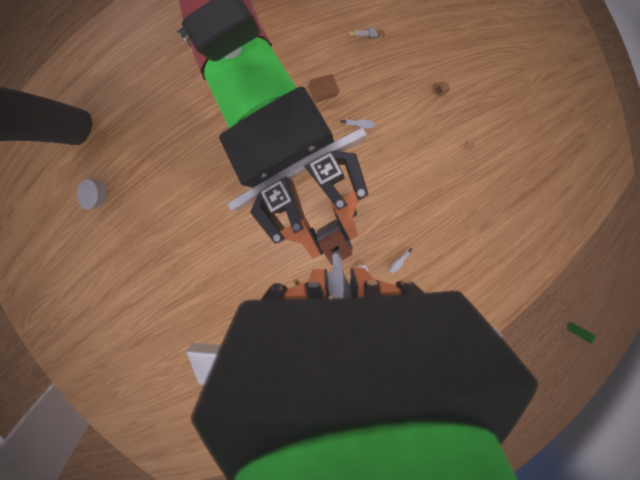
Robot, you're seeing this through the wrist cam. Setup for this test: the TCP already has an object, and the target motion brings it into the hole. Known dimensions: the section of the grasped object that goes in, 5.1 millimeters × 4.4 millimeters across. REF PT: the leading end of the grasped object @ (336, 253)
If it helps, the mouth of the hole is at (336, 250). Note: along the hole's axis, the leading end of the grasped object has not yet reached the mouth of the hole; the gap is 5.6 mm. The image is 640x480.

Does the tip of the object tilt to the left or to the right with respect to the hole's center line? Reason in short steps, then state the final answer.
Tip at (336, 253)
30 mm back along its center line: (339, 279)
If it were straight, that would be at (340, 274)
The difference has a component of 2.6 px to the left
At about 1.97 px/mm, that's 2.6 / 1.97 = 1.3 mm
Its tail end leans asin(1.3 / 30) = 2° that way, so its tip points to the right
So: right
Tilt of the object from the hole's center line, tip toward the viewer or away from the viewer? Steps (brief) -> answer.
If it were straight, the object would be seen about 21° from end-on
It's seen about 26° from end-on
Its tail end leans 26 - 21 = 5° away from the viewer, so its tip points toward the viewer
So: toward
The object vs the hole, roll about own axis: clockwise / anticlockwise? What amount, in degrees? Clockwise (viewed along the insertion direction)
Hard to tell from this view: probably between 17 degrees clockwise and 14 degrees anticlockwise. A closer look or another angle would help.
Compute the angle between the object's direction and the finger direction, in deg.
6 degrees
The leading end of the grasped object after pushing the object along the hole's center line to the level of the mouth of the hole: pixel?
(336, 249)
